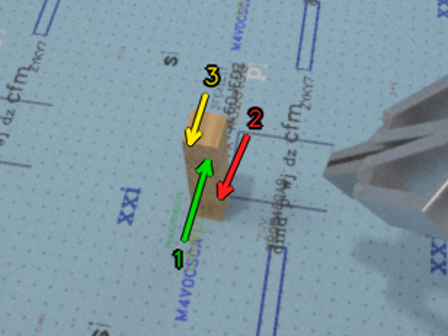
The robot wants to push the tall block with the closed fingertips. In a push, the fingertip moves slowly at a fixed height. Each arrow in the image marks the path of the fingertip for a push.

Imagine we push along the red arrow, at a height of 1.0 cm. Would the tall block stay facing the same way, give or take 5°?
No
